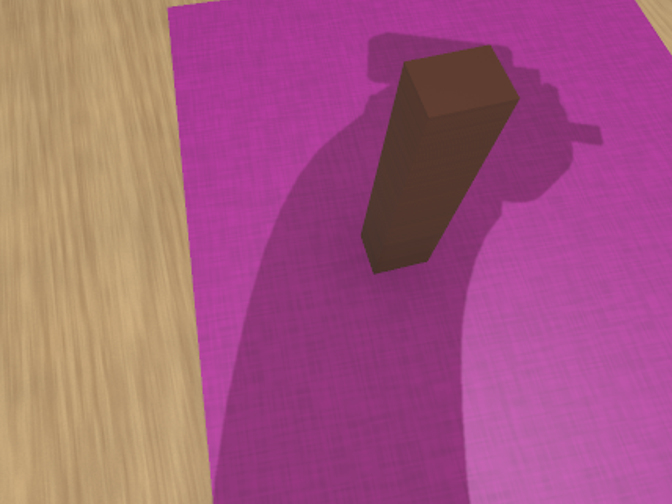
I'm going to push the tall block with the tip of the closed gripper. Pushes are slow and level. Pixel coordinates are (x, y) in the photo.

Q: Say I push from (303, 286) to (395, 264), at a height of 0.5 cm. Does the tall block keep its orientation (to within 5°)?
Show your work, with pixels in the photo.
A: In the photo, it goes mostly right.
The center of mass is at (418, 185). Projected to the push's height, it's at (395, 244).
The push's line passes below the center of mass.
Pushing right, below the center of mass, turns it counterclockwise.
Answer: No.
